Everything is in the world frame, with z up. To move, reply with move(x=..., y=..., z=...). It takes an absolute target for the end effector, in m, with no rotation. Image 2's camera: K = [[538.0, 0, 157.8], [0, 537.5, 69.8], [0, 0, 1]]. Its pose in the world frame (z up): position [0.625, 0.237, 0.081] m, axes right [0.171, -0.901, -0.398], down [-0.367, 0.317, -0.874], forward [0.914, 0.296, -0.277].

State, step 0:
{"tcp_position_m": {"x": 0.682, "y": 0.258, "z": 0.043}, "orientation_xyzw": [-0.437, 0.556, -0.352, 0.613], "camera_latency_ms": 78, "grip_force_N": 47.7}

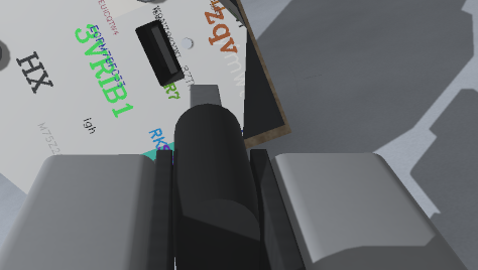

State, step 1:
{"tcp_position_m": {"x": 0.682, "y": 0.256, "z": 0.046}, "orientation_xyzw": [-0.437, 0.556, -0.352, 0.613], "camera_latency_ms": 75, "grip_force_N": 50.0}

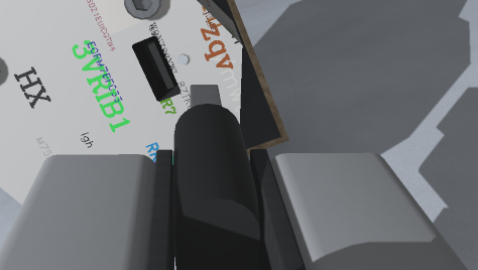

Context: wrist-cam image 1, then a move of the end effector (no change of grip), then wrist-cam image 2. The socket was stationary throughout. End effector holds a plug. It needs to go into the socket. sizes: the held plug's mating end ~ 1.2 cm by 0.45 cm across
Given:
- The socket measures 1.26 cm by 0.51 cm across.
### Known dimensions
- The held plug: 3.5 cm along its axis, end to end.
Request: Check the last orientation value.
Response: [-0.437, 0.556, -0.352, 0.613]
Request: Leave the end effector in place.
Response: move(x=0.682, y=0.256, z=0.046)
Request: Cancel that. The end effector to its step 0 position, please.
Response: move(x=0.682, y=0.258, z=0.043)
